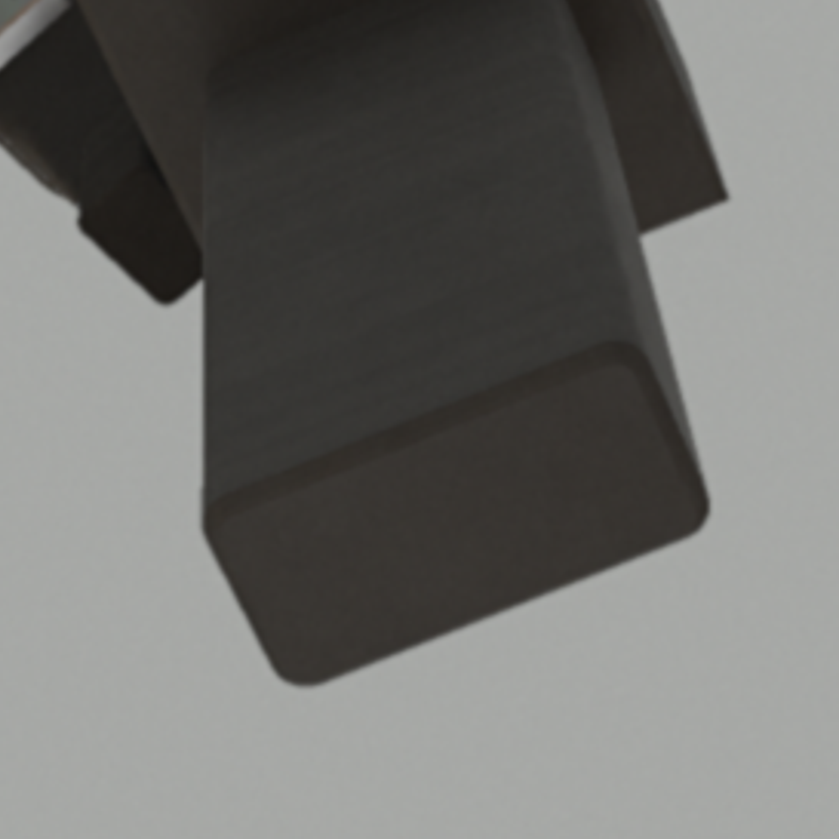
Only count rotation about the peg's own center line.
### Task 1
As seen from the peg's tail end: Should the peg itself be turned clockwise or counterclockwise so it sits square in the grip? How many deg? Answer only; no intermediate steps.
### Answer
Clockwise, 19°
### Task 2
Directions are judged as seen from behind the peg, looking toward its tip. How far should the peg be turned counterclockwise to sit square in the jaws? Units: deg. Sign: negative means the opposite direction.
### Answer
-19
